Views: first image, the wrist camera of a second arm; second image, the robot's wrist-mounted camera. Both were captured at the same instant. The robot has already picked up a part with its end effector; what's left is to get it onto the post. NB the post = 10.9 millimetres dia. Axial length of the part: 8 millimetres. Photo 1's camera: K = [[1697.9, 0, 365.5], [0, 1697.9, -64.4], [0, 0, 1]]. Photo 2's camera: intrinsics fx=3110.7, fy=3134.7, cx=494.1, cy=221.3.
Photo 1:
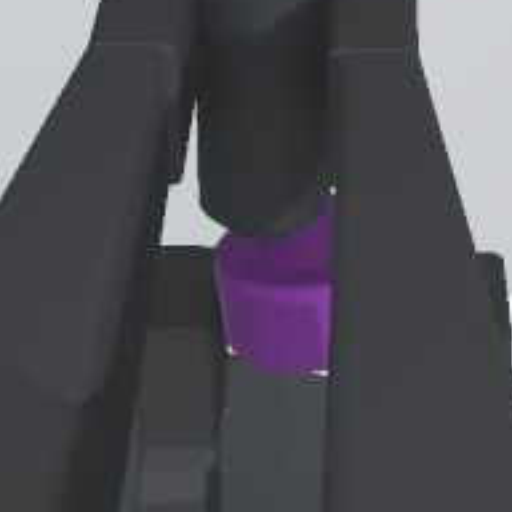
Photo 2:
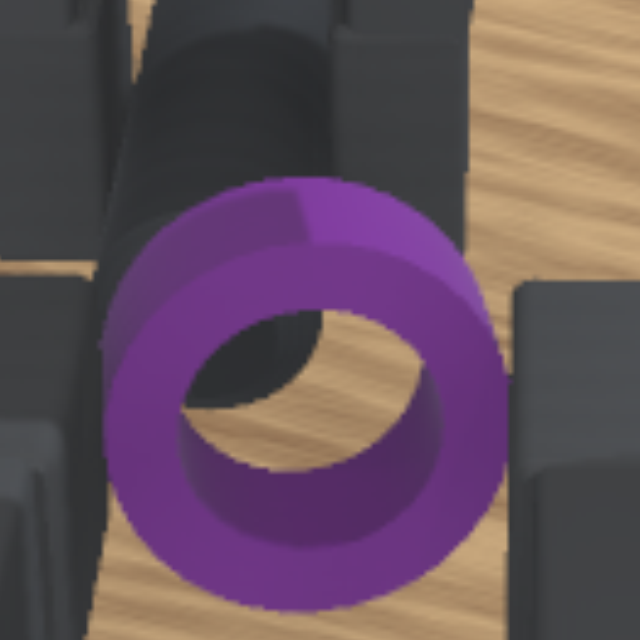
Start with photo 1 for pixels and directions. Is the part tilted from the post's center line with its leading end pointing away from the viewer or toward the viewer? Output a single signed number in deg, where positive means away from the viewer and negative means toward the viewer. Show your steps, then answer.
Leading end at [317, 237]
10 mm back along its center line: [333, 343]
If it were straight, that would be at [316, 335]
The difference has a component of 9.6 px toward the viewer
At about 7.09 px/mm, that's 9.6 / 7.09 = 1.4 mm
Its rear end leans asin(1.4 / 10) = 8° that way, so its leading end points away from the viewer
Final answer: 8
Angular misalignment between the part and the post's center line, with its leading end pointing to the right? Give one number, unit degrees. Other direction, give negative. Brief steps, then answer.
Leading end at [317, 237]
10 mm back along its center line: [333, 343]
If it were straight, that would be at [316, 335]
The difference has a component of 16.2 px to the right
At about 11.62 px/mm, that's 16.2 / 11.62 = 1.4 mm
Its rear end leans asin(1.4 / 10) = 8° that way, so its leading end points to the left
Final answer: -8
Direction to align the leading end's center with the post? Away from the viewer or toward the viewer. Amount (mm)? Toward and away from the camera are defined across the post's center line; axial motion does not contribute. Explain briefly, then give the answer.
Photo 1: leading end at [317, 237], post at [264, 217]
Photo 2: leading end at [296, 356], post at [202, 335]
Let g be the gap along the axis, d the offset away from photo 1's camera, and s the offset to the right in photo 1
s ≈ 4.5 mm
In photo 1 it looks 1.7 mm out along the axis: 0.84 g - 0.54 d + 0.01 s = 1.7
In photo 2 it looks 0.3 mm out along the axis: 0.55 g + 0.83 d - 0.1 s = 0.3
Solving: g = 1.8 mm, d = -0.3 mm
Final answer: Away, 0.3 mm
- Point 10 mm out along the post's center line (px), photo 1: [264, 316]
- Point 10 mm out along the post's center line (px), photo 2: [182, 461]
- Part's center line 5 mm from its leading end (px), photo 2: [306, 406]
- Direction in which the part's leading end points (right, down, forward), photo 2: [-0.14, -0.39, 0.91]
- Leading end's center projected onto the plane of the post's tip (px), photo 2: [298, 335]
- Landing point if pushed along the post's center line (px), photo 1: [317, 218]
